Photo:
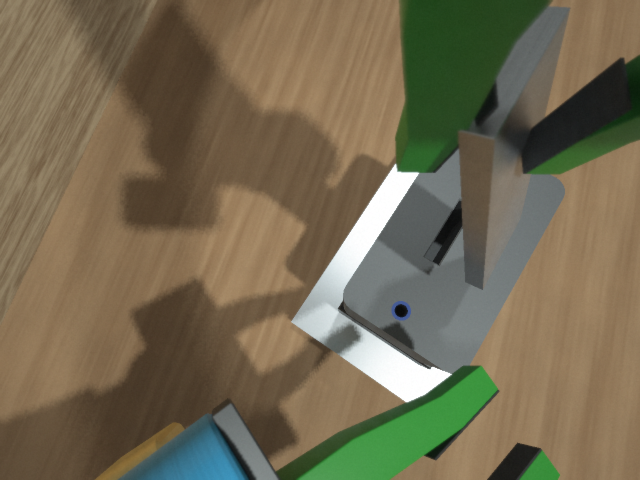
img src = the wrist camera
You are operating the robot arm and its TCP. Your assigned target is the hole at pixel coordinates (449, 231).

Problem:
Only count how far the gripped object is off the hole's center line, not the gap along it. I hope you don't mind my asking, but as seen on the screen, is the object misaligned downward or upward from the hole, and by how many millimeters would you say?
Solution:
Downward, 15.9 mm

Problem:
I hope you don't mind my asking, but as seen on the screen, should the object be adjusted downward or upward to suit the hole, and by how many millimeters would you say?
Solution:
Upward, 15.9 mm

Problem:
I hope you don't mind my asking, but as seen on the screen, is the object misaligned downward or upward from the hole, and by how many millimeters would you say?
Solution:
Downward, 15.9 mm

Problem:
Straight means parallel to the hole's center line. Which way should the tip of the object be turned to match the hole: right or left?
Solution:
Left

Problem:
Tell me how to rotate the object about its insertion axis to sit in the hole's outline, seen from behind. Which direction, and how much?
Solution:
Clockwise, 2 degrees

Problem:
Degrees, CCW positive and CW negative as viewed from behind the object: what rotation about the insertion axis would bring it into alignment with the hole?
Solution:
-2°

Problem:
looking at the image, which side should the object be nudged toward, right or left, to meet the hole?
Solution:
left

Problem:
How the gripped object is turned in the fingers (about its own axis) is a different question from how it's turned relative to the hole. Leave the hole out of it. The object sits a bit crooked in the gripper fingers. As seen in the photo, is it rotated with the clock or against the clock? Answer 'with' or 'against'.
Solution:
with

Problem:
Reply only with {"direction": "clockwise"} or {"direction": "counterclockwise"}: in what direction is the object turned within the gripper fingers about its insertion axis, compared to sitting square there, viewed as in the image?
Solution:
{"direction": "clockwise"}

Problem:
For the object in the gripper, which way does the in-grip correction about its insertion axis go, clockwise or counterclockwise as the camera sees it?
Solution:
counterclockwise

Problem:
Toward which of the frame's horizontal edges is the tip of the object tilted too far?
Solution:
Toward the bottom edge

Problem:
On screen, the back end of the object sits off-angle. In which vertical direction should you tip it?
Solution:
Down

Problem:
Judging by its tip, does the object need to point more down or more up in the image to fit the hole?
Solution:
up
